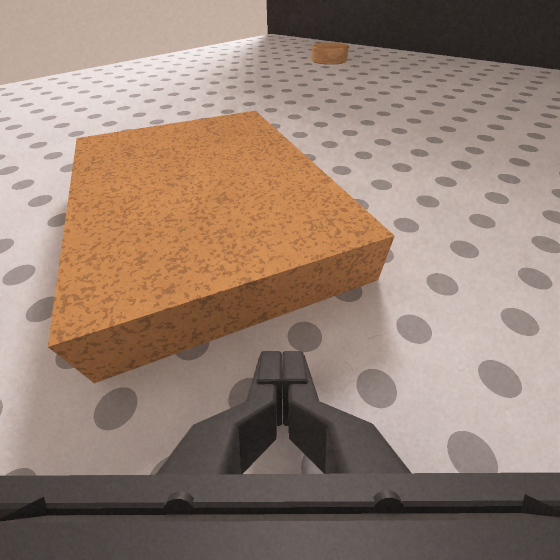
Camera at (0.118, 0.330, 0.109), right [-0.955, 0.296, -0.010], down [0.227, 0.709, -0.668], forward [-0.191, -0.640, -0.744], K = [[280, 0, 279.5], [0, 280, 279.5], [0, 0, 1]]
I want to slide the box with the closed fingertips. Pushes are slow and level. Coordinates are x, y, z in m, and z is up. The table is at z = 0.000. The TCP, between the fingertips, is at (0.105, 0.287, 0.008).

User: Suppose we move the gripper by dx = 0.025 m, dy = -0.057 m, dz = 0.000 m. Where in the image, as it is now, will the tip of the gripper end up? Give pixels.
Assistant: (198, 278)

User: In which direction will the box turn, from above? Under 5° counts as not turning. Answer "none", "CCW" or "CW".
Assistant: CW
